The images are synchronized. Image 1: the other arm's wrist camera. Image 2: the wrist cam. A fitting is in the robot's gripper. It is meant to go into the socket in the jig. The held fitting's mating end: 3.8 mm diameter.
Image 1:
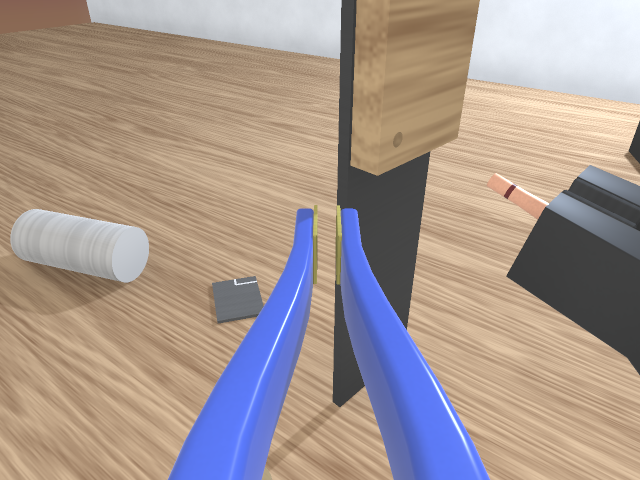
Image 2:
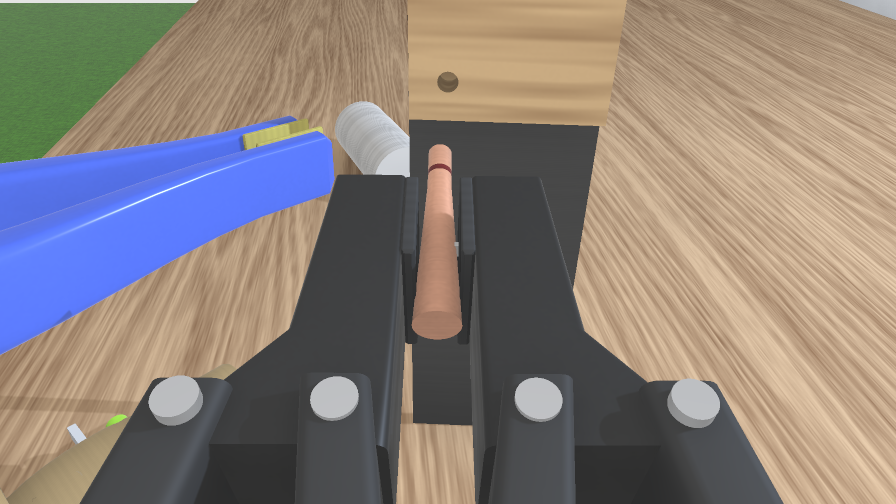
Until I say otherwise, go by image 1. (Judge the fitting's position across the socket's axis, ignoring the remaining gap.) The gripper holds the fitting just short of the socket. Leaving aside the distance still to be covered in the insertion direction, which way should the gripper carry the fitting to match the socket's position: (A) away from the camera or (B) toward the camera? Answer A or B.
B
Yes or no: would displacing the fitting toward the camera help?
Yes
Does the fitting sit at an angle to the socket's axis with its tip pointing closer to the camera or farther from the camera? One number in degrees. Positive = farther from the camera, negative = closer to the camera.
-9
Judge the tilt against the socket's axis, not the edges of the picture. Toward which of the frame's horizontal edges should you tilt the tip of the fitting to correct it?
Toward the bottom edge
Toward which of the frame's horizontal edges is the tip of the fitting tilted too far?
Toward the top edge
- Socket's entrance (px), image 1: [397, 139]
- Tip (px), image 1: [491, 179]
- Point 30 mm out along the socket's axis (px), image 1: [499, 171]
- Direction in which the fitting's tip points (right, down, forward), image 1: [-0.71, -0.58, 0.41]
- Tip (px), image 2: [440, 152]
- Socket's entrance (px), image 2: [447, 82]
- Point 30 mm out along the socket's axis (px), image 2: [440, 141]
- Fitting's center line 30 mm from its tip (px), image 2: [437, 296]
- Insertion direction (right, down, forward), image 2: [0.03, -0.54, 0.84]
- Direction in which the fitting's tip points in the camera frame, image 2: [0.00, -0.75, 0.66]
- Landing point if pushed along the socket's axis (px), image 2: [446, 94]
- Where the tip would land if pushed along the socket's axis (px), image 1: [396, 148]
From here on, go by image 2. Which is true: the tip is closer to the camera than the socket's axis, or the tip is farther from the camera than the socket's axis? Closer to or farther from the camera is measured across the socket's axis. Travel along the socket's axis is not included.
Farther
